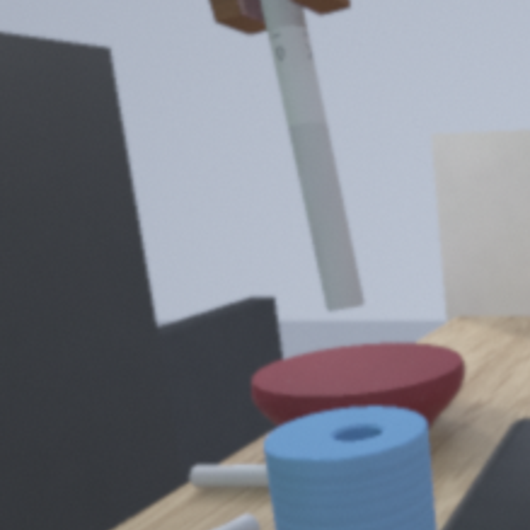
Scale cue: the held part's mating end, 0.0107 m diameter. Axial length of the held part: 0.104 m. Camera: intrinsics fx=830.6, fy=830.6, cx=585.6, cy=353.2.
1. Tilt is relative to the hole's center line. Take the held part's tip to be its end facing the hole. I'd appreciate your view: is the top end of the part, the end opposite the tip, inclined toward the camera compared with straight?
No

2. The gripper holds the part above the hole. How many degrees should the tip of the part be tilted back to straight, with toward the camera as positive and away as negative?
-9.9°

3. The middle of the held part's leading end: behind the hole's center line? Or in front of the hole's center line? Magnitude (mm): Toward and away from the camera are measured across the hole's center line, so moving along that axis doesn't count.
Hard to tell from this view: probably between 3.0 mm in front and 7.0 mm behind. I'd look again from closer, or from another side.

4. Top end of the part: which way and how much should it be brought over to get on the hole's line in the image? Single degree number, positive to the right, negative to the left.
5.3°

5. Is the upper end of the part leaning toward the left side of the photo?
Yes

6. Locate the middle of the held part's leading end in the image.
(346, 308)

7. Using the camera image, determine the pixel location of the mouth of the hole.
(358, 432)

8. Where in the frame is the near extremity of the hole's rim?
(358, 439)

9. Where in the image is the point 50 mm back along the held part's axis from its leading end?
(309, 132)

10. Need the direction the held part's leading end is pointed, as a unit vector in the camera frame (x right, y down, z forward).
[0.18, 0.98, 0.10]

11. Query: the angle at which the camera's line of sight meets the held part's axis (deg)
89.9 degrees

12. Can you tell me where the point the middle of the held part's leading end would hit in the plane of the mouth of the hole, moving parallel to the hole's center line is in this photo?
(359, 430)

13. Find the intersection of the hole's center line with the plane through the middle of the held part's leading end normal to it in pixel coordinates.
(344, 309)
